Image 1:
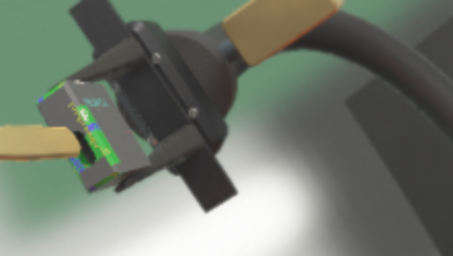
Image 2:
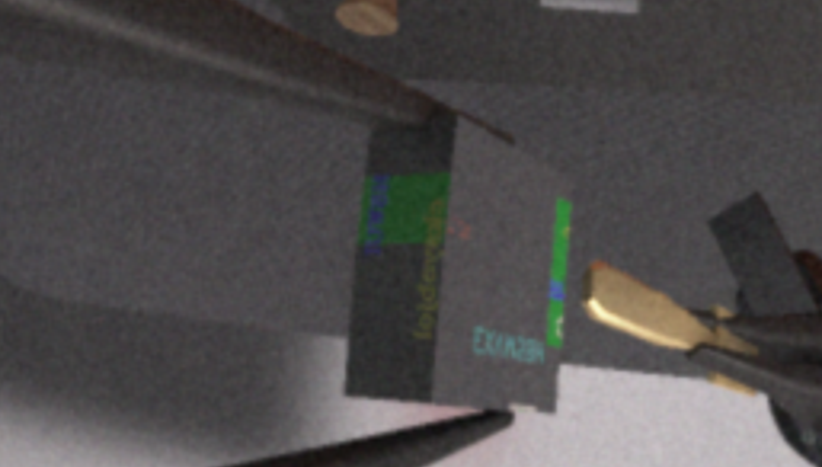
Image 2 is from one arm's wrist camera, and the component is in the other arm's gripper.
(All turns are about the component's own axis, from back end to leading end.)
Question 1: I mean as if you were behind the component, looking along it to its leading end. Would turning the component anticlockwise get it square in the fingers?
No

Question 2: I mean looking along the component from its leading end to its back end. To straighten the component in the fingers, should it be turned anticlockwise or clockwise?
Anticlockwise
